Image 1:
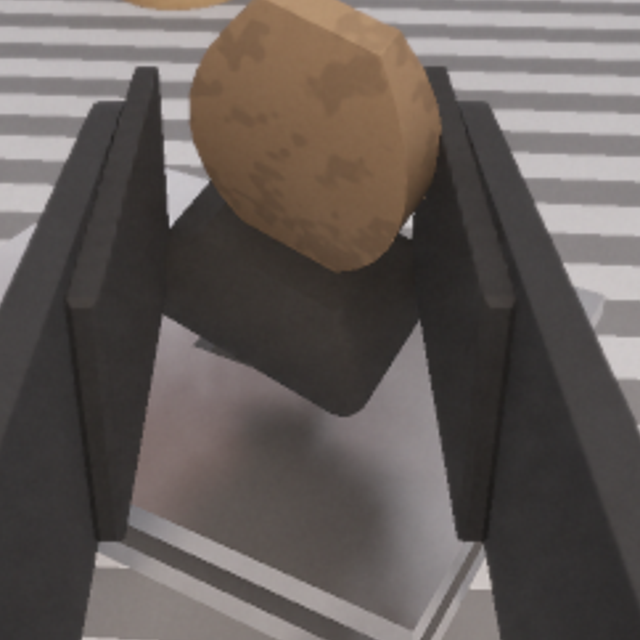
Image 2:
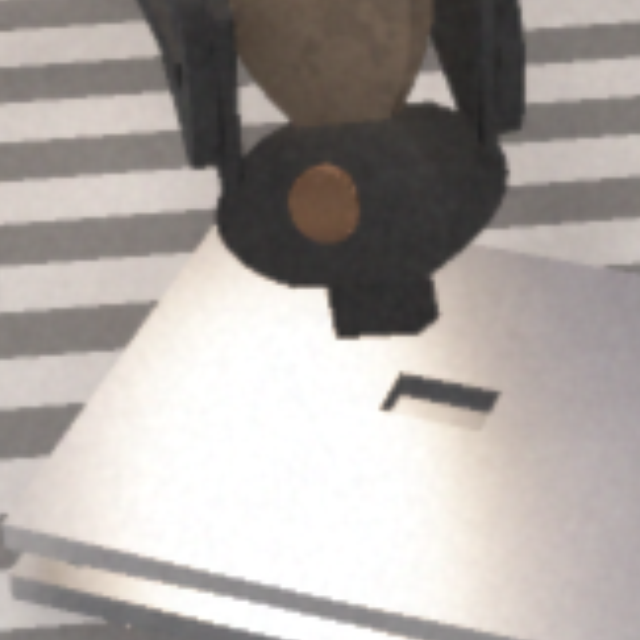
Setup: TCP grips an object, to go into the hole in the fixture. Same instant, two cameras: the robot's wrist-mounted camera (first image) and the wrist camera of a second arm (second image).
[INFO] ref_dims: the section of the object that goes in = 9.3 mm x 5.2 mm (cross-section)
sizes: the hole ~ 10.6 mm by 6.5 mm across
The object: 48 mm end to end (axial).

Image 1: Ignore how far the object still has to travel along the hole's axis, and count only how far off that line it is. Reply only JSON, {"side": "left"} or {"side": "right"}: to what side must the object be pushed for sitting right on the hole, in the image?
{"side": "left"}
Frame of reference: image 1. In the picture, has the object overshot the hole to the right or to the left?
It has overshot to the right.
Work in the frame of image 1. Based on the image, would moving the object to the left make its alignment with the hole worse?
No
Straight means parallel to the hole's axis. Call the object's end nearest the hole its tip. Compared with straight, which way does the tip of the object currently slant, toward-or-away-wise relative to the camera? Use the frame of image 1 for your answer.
Away from the camera
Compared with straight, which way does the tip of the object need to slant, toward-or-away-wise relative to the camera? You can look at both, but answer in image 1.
Toward the camera
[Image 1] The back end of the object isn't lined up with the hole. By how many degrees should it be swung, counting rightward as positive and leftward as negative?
-4.2°
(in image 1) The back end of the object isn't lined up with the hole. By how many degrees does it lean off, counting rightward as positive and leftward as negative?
+4.2°
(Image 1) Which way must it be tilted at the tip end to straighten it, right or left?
right
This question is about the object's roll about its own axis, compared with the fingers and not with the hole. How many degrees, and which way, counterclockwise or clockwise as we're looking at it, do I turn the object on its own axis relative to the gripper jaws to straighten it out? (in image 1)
31.3 degrees counterclockwise
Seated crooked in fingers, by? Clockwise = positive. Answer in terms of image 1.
+31.3°
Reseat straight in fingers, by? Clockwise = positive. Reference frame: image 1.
-31.3°
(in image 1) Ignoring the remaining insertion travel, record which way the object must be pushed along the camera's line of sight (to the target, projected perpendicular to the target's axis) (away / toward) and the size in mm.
Away, 6.9 mm
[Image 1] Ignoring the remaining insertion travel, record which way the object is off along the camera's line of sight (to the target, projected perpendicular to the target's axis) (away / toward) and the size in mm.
Toward, 6.9 mm
